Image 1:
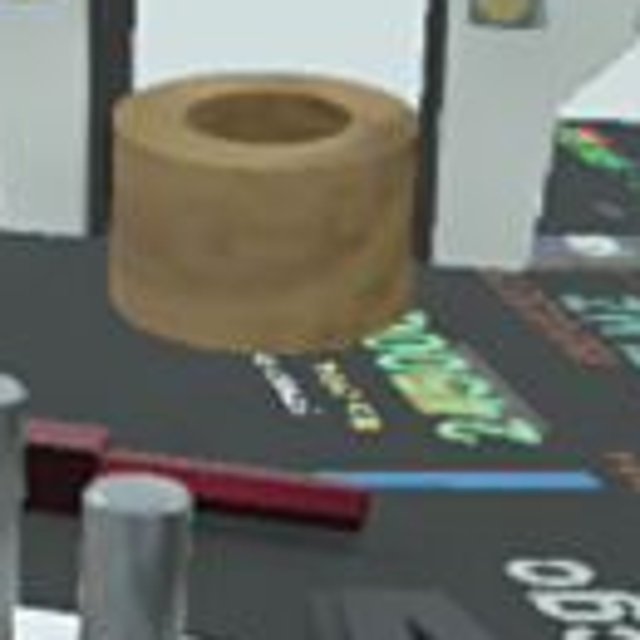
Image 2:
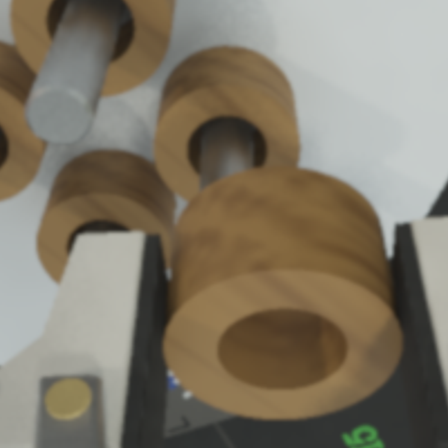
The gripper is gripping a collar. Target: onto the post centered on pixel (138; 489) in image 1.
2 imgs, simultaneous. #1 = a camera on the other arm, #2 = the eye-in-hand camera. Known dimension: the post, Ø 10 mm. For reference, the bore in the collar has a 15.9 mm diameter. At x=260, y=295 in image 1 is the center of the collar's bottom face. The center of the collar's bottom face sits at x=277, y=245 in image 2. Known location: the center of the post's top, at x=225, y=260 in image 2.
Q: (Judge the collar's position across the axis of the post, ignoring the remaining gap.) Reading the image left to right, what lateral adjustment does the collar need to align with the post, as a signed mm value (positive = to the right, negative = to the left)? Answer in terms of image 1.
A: -10.3 mm
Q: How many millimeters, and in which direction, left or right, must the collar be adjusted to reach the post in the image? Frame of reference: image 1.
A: 10.3 mm, left
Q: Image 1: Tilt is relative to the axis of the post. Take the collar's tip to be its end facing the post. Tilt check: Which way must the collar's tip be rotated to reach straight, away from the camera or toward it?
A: The tip must be rotated 8° toward the camera.
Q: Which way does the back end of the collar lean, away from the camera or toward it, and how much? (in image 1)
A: Toward the camera, 8 degrees.
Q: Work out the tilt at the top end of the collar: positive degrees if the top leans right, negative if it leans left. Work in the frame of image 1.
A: -2°
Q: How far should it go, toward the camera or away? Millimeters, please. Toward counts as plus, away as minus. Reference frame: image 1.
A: +13.1 mm
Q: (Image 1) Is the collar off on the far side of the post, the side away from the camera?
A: Yes
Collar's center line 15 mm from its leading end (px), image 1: x=265, y=148
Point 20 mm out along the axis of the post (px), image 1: x=151, y=282
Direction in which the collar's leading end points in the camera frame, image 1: [0.01, 0.91, 0.41]
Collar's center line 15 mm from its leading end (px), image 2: x=281, y=331
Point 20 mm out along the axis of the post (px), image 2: x=225, y=346
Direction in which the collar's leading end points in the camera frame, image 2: [0.02, -0.67, 0.74]
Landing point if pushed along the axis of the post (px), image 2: x=272, y=181
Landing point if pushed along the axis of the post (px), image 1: x=249, y=454
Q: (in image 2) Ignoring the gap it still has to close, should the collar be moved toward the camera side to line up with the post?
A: No
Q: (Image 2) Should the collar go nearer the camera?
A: No
